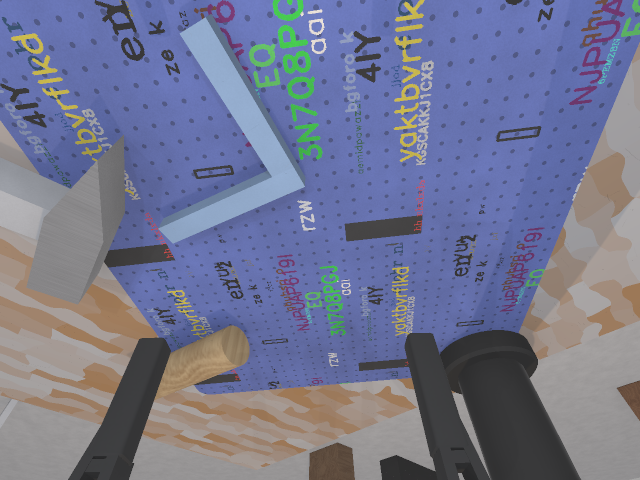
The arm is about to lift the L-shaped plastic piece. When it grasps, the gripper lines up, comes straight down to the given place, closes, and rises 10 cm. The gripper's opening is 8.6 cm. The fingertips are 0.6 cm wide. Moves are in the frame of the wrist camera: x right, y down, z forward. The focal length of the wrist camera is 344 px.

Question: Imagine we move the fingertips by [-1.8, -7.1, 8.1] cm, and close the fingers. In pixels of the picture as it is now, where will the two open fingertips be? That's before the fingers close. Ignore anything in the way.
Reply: [198, 183] and [342, 182]

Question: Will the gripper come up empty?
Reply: No

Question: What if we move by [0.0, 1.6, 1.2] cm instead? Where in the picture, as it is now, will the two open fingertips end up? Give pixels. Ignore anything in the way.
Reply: [182, 376] and [397, 372]

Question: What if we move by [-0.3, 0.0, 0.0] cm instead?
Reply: [161, 344] and [398, 340]

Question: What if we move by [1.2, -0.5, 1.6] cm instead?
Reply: [214, 319] and [424, 316]

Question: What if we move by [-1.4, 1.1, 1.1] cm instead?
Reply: [145, 363] and [362, 358]

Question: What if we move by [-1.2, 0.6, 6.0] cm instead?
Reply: [196, 322] and [356, 319]

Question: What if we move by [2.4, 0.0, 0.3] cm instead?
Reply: [237, 341] and [467, 337]

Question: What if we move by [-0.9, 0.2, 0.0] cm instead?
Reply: [143, 350] and [380, 345]

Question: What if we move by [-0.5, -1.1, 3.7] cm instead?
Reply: [193, 296] and [376, 293]
